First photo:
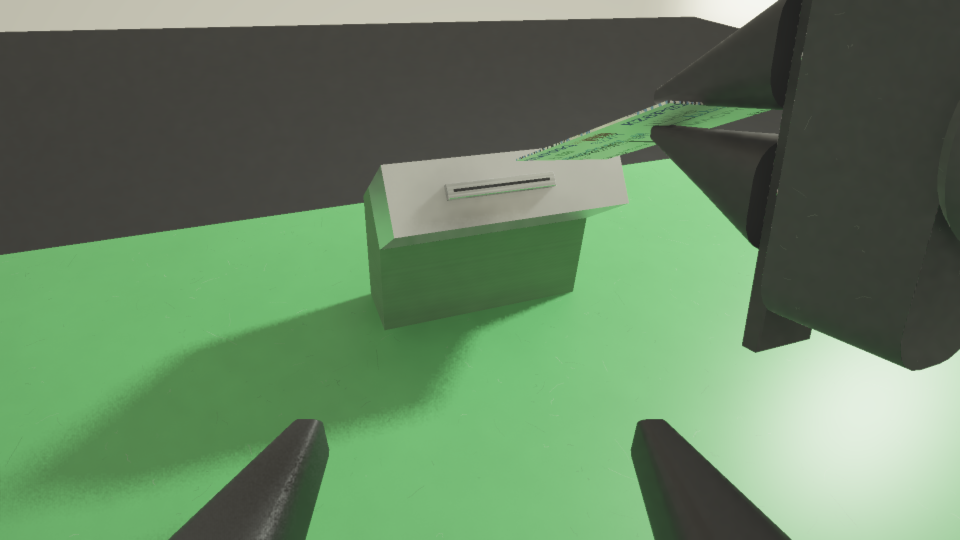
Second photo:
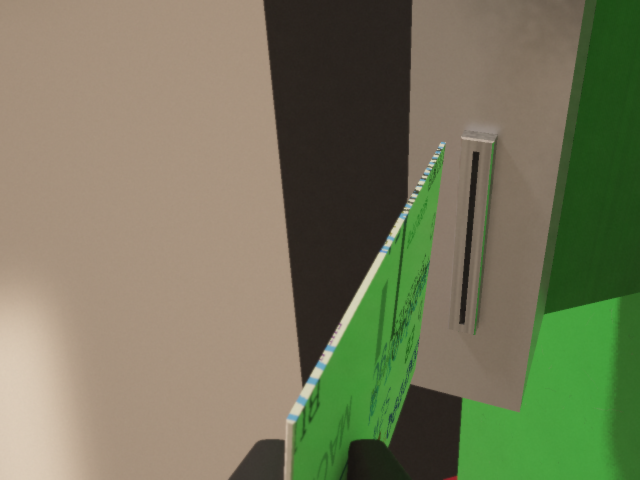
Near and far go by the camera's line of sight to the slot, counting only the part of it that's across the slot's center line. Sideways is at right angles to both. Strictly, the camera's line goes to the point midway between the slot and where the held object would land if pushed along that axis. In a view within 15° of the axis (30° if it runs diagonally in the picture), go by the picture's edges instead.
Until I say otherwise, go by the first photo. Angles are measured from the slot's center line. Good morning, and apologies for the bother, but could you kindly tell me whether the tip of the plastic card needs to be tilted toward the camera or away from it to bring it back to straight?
Away
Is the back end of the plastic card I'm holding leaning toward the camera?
No.
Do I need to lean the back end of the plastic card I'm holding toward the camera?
Yes.
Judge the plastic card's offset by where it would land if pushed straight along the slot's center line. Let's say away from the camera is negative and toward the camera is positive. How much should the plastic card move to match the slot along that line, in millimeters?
+17 mm
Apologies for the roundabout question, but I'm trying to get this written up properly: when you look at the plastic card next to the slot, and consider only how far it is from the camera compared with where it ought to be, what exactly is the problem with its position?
It's too far from the camera
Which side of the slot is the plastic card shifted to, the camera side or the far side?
The far side, 17 mm.
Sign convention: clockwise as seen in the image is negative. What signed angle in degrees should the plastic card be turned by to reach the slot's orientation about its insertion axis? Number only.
2.5
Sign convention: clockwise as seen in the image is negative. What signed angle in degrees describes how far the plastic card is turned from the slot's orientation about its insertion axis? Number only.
-2.5
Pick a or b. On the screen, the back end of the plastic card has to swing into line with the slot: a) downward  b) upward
b
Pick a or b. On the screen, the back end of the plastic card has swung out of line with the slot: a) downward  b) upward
a
